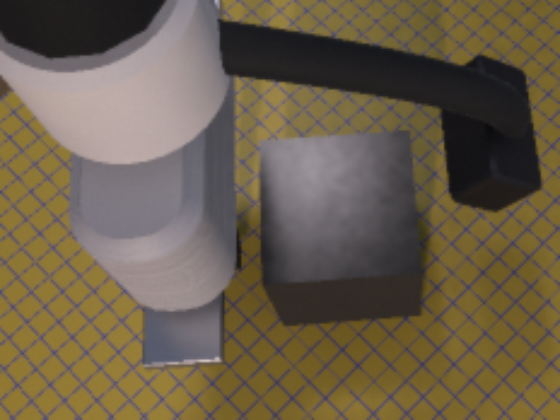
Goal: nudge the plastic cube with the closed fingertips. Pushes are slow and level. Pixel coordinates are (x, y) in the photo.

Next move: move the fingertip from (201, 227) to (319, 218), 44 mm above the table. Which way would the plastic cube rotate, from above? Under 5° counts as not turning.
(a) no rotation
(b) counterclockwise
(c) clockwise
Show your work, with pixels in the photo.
In the photo, it goes mostly right.
The center of mass is at (344, 232). Projected to the push's height, it's at (340, 217).
The push's line passes through the center of mass.
Pushing right, through the center of mass, slides it with almost no turn.
Answer: a
